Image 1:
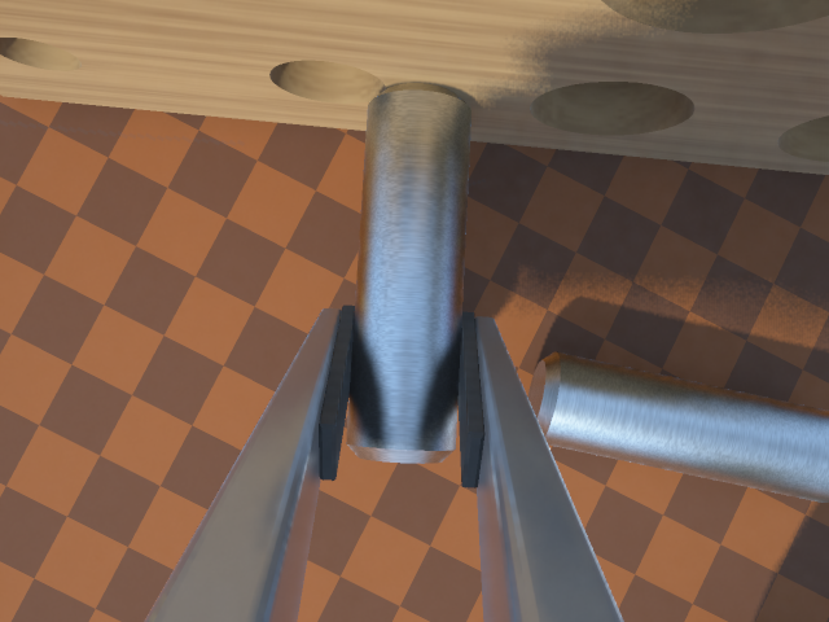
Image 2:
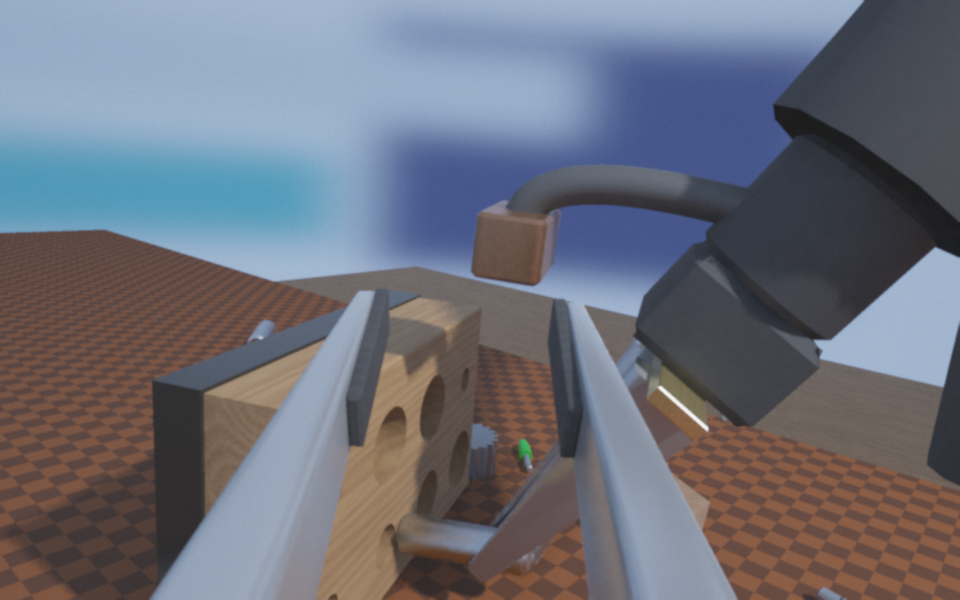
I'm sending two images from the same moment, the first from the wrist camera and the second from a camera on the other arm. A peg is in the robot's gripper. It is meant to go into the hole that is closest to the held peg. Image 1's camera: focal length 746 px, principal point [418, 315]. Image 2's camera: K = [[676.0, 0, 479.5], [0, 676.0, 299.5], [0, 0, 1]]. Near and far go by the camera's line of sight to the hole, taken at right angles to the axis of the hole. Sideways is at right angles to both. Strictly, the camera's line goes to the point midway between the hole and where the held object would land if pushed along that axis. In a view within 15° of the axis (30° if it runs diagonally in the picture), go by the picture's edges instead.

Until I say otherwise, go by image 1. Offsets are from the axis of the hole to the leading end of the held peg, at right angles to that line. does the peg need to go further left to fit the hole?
yes

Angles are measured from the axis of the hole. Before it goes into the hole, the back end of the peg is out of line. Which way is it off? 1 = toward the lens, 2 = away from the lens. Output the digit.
1

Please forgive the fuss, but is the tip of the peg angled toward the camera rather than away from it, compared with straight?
No

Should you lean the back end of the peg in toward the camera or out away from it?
away

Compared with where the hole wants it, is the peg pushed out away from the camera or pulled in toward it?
Pushed out
